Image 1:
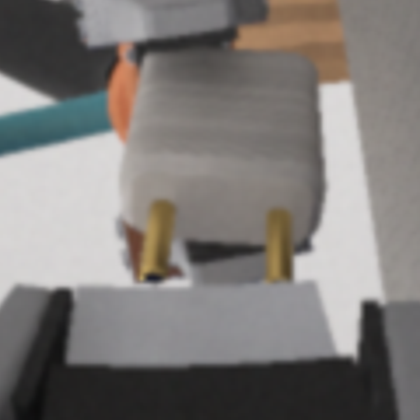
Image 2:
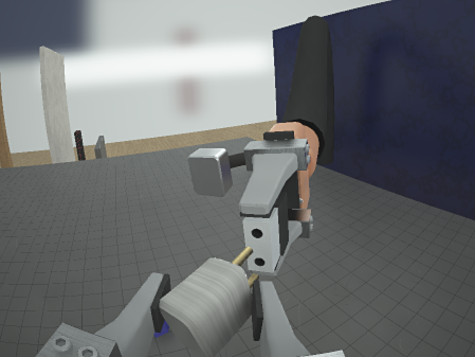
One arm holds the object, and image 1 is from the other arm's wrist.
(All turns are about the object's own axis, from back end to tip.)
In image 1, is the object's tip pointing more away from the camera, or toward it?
toward

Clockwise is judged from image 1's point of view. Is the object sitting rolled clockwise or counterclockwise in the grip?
clockwise

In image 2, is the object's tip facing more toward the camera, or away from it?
away
